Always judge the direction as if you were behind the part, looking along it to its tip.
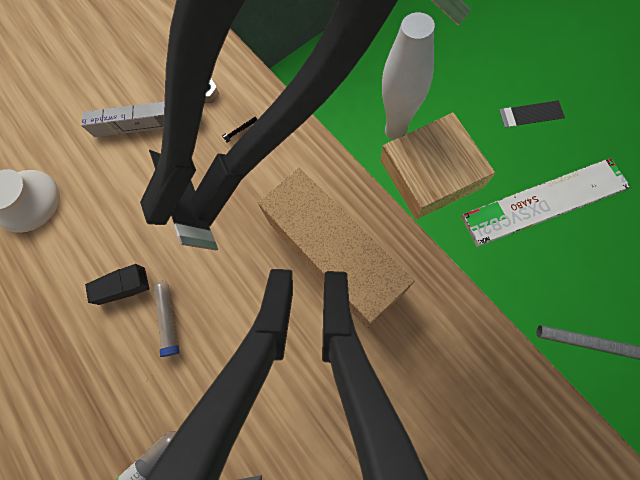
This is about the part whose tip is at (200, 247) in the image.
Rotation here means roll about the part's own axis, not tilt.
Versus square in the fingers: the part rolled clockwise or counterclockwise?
Counterclockwise
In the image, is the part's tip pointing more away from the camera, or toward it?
Toward
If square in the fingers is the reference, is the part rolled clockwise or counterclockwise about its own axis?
Counterclockwise
